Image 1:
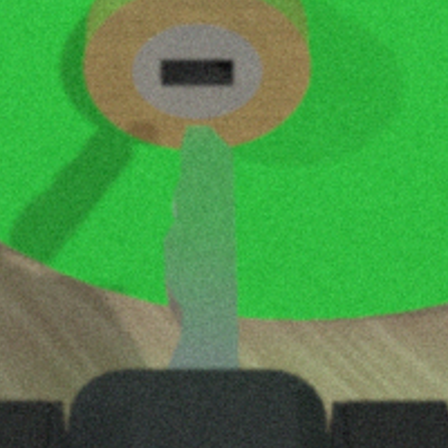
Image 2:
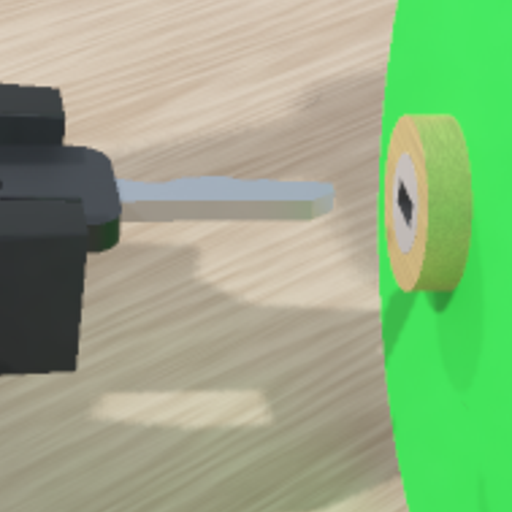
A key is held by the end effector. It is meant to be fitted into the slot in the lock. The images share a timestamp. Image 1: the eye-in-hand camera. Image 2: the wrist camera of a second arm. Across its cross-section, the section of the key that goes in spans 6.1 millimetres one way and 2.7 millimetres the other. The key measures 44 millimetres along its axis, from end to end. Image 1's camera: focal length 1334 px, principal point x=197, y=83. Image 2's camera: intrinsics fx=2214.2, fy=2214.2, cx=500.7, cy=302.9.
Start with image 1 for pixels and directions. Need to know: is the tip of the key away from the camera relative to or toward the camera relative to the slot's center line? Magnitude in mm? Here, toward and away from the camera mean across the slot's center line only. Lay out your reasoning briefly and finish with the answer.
Image 1: leading end at x=197, y=135, slot at x=197, y=72
Image 2: leading end at x=331, y=197, slot at x=405, y=203
Let g be the gap along the axis, d the offset away from image 1's camera, and s the offset to the right in image 1
s ≈ 0.0 mm
In image 1 it looks 5.6 mm out along the axis: 0.69 g + 0.73 d = 5.6
In image 2 it looks 8.7 mm out along the axis: 0.97 g + 0.12 d - 0.21 s = 8.7
Solving: g = 9.1 mm, d = -0.9 mm
=> Toward, 0.9 mm

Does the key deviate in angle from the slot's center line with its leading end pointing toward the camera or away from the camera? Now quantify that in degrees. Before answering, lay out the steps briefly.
If it were straight, the key would be seen about 46° from end-on
It's seen about 46° from end-on
Its tail end leans 46 - 46 = 0°
=> 0°
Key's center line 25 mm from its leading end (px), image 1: x=197, y=377
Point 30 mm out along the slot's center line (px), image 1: x=197, y=338
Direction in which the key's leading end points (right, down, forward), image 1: [0.00, -0.69, 0.72]
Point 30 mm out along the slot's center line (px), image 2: x=155, y=204
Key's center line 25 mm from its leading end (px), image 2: x=120, y=198
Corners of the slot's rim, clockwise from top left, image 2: x=400, y=176, x=413, y=204, x=410, y=230, x=397, y=202
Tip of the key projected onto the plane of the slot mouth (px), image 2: x=406, y=196
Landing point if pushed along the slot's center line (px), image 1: x=197, y=65

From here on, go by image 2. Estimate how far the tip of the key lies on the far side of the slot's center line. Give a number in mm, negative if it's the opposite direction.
-0.5

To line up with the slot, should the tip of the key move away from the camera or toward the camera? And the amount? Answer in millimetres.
Away, 0.5 mm

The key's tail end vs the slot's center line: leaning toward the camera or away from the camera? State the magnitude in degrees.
0°
